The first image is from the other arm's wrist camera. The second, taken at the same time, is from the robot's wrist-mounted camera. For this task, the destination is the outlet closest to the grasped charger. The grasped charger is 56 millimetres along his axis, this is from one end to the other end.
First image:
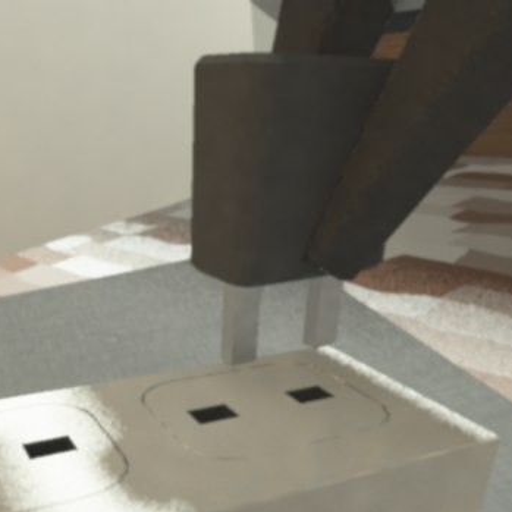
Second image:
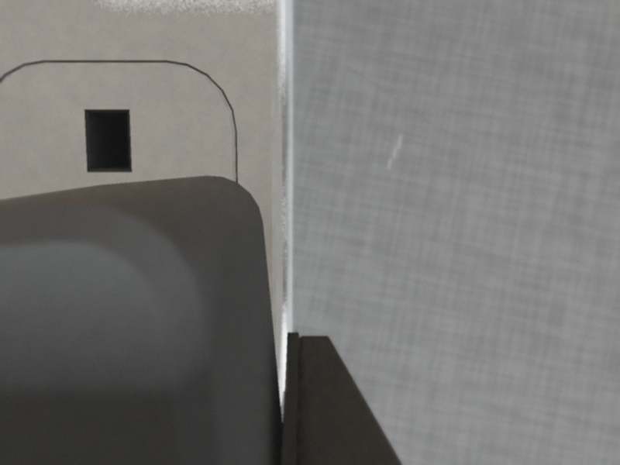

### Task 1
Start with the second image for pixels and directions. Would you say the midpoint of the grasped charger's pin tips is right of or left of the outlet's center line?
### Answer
Right
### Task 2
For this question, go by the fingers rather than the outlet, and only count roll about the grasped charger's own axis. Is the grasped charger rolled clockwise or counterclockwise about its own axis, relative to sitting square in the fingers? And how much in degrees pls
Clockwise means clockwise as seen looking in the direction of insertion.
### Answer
5.0° counterclockwise
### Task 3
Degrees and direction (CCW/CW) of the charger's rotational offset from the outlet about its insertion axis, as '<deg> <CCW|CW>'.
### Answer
5.0 CCW
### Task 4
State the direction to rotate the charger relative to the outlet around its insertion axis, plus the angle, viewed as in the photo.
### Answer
clockwise, 5.0°
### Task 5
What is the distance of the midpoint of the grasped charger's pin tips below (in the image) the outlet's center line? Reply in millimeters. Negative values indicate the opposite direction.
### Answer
12.4
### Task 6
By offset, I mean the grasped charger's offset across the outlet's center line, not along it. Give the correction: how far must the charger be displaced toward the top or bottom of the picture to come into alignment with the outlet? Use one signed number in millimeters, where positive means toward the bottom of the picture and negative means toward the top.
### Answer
-12.4 mm
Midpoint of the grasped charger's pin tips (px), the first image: [279, 353]
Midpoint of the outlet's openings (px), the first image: [262, 403]
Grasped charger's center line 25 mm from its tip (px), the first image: [290, 235]
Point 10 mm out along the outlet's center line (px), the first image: [266, 355]
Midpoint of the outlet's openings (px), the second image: [111, 222]
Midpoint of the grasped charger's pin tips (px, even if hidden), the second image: [207, 317]
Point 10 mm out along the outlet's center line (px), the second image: [85, 231]
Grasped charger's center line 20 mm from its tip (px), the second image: [175, 369]
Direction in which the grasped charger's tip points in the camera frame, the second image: [0.00, -0.13, 0.99]
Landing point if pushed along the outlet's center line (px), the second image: [212, 310]
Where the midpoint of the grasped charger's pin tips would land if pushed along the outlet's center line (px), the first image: [278, 369]
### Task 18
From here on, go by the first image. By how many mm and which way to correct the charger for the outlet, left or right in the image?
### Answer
2.6 mm left
